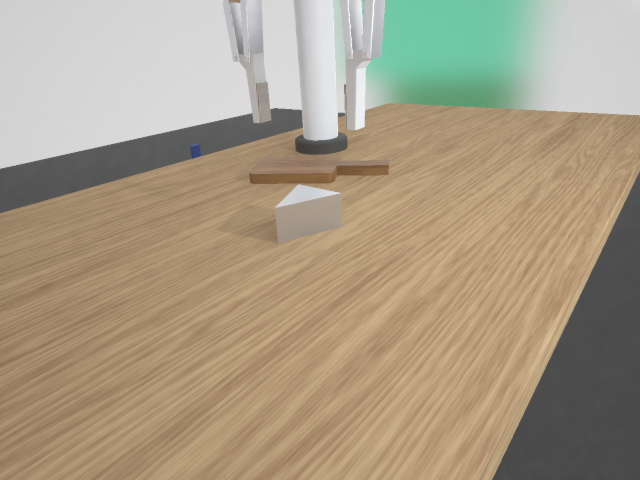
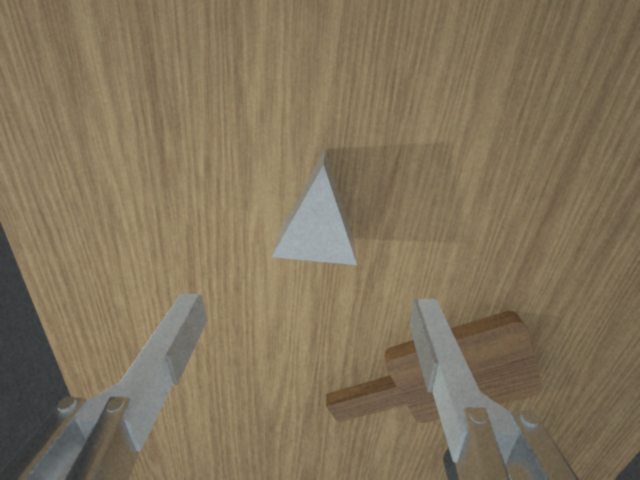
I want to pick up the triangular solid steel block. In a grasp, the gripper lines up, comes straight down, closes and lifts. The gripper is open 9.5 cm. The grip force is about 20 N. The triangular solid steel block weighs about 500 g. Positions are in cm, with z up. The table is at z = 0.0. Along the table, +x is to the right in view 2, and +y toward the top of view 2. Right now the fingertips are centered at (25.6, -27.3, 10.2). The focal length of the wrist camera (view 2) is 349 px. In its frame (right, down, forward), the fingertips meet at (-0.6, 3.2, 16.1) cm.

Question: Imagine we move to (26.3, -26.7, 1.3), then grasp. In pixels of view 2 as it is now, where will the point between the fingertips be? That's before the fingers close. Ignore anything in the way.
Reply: (326, 216)

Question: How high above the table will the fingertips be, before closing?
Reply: 1.3 cm

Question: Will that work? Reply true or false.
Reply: true

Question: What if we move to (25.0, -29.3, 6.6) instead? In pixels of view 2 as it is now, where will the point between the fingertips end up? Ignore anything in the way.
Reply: (299, 295)

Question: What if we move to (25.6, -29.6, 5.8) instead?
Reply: (312, 291)

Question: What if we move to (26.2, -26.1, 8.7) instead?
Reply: (320, 268)

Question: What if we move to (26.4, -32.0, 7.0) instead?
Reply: (325, 335)

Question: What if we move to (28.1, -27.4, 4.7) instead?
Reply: (354, 250)

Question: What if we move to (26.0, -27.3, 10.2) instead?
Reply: (314, 310)

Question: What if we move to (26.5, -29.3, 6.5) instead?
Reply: (326, 295)

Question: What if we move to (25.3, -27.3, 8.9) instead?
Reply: (301, 292)
